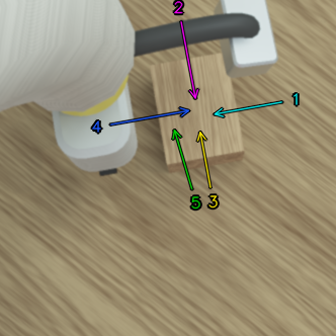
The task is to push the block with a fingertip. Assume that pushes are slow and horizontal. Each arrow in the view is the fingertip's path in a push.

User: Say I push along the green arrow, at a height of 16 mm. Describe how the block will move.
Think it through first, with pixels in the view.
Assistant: The push goes from (192, 189) to (174, 130).
In the view, it goes mostly up.
The center of mass is at (197, 113).
The push's line passes left of the center of mass.
Pushing up, left of the center of mass, turns it clockwise.
Answer: It slides, and turns clockwise by about 15° (seen from above).
